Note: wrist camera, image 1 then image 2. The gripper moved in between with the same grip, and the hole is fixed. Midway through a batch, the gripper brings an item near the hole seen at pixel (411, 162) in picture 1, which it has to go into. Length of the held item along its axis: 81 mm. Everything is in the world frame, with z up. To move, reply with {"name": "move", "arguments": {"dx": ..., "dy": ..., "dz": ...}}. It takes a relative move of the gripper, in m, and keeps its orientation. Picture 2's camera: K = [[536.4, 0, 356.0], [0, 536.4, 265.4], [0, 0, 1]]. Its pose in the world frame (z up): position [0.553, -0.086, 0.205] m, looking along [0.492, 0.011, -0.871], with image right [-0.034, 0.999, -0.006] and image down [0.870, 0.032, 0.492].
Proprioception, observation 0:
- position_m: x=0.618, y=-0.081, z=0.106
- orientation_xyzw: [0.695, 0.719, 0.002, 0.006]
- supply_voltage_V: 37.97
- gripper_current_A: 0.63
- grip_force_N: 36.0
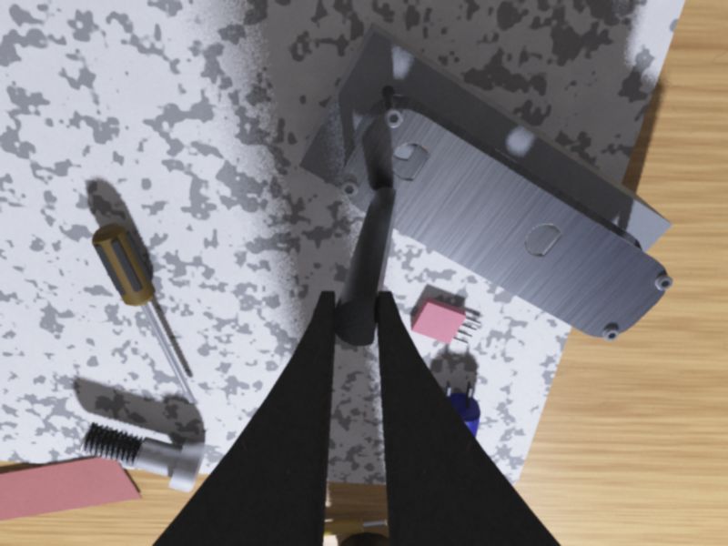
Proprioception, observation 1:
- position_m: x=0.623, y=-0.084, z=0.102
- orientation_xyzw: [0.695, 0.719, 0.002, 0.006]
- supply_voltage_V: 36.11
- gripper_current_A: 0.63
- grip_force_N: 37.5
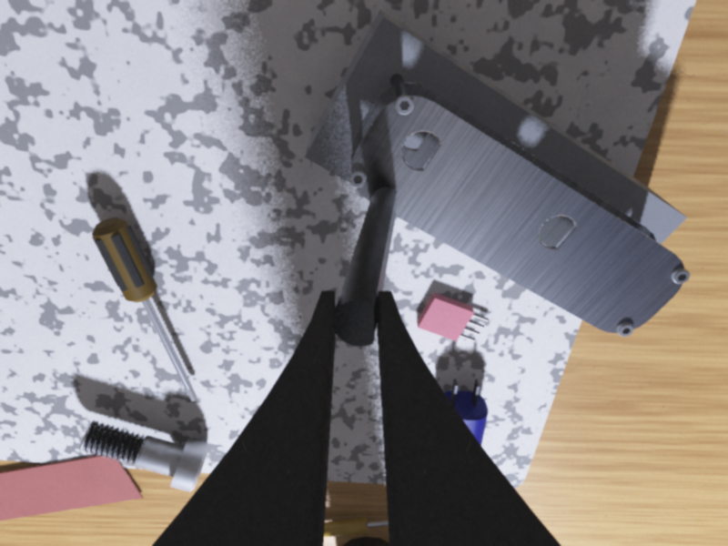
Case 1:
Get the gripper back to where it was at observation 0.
{"name": "move", "arguments": {"dx": -0.005, "dy": 0.003, "dz": 0.004}}
